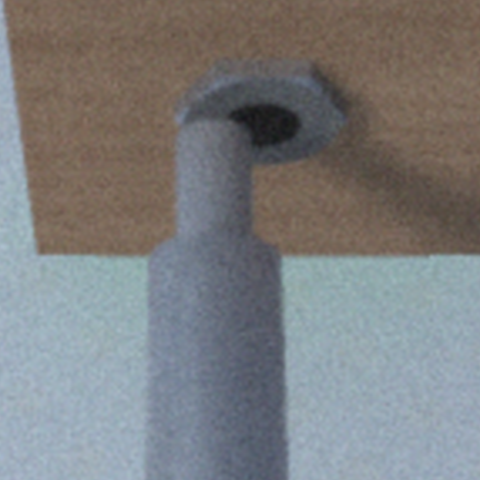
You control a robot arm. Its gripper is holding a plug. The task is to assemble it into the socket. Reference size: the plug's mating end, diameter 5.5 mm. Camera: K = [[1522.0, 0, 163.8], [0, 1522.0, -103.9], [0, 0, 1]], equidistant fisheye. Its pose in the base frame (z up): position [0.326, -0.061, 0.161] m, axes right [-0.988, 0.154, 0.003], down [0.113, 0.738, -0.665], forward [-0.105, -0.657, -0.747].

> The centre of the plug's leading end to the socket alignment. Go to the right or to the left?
right
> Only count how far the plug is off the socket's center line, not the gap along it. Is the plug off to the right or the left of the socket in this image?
The left
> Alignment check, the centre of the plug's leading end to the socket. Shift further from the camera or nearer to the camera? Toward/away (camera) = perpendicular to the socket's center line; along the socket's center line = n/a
further
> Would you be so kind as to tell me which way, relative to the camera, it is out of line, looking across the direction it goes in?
Toward the camera
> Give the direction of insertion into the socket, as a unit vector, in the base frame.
[-0.16, -0.99, 0.00]
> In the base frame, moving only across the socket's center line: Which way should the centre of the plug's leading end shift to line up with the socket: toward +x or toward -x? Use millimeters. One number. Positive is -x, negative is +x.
+3.6
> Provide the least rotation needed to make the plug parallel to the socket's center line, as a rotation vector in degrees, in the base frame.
[0, 0, 0]
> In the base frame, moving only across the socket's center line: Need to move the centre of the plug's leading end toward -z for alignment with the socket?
yes
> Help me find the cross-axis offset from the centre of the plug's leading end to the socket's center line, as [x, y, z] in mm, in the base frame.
[-3.6, 0.6, -2.1]
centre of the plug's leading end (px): (213,130)
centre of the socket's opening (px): (261,125)
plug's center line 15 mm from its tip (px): (215,314)
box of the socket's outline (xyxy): [221, 102, 301, 146]
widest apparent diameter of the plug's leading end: 52 px
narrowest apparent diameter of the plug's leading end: 28 px
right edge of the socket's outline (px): (302,123)
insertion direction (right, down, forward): [0.01, -0.75, 0.67]
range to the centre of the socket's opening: 11.5 cm
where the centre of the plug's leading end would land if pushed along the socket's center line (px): (213,109)
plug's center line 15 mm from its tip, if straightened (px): (215,314)
